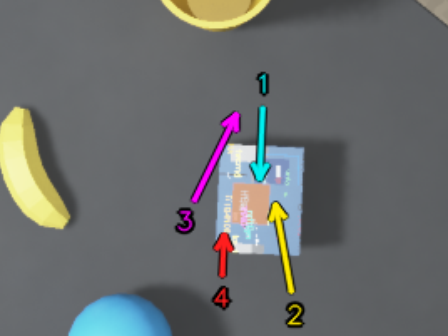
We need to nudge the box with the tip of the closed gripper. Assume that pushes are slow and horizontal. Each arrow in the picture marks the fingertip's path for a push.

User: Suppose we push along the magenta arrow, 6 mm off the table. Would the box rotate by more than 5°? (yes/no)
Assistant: yes
